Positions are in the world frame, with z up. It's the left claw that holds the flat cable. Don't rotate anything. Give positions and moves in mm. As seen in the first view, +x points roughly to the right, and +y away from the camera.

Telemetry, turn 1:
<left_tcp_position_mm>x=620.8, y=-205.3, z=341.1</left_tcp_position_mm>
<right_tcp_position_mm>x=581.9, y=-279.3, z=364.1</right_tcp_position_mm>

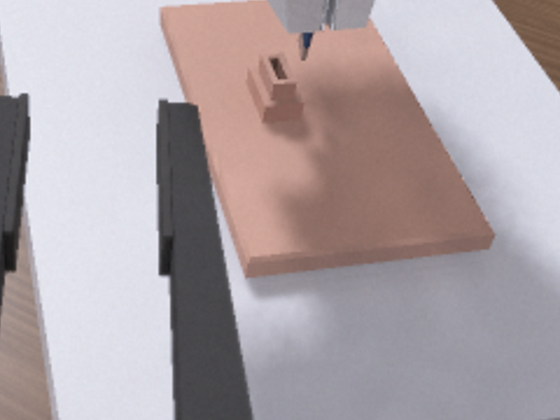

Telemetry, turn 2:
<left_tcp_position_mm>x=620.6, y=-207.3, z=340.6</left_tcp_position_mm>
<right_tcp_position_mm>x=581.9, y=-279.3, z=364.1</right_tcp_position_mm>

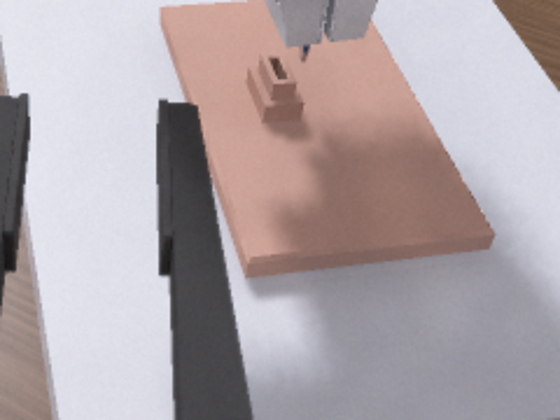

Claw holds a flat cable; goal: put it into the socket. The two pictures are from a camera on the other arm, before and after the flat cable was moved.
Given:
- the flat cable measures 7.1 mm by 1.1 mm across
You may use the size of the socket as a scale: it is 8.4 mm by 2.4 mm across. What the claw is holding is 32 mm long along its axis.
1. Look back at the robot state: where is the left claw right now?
x=620.6, y=-207.3, z=340.6
